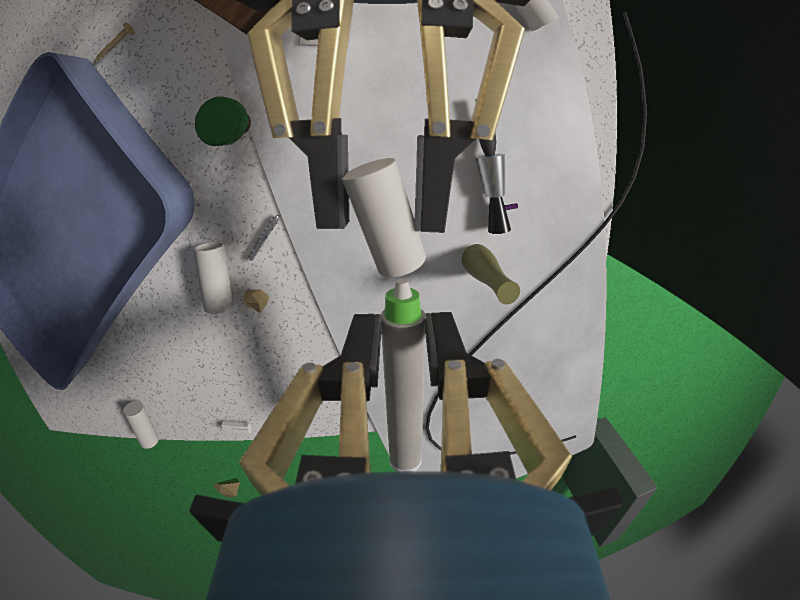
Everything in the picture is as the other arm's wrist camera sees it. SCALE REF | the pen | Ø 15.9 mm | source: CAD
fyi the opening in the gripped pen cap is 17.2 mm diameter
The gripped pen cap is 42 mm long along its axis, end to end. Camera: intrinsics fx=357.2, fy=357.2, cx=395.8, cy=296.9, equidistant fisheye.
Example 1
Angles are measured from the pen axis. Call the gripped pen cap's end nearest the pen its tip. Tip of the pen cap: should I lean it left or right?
Left.
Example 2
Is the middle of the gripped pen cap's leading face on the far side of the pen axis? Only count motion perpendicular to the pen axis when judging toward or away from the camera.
yes
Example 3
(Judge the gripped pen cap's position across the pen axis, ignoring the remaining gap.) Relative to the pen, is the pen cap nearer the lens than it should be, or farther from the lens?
Farther
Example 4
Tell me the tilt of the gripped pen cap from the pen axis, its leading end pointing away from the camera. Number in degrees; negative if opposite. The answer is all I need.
6
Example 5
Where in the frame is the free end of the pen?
(402, 281)
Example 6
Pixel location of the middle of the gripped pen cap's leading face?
(401, 263)
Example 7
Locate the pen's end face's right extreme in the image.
(407, 281)
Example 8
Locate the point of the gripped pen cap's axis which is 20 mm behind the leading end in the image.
(386, 220)
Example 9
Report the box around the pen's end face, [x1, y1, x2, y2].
[396, 278, 407, 283]
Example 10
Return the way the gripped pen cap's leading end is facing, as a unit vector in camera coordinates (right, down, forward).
[0.30, 0.78, 0.54]
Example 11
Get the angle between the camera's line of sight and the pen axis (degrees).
64
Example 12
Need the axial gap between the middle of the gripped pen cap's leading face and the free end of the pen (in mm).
6
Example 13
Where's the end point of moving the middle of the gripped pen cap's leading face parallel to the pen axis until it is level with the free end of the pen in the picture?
(402, 277)
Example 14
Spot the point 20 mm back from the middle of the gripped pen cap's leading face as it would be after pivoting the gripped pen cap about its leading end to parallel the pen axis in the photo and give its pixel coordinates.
(400, 216)
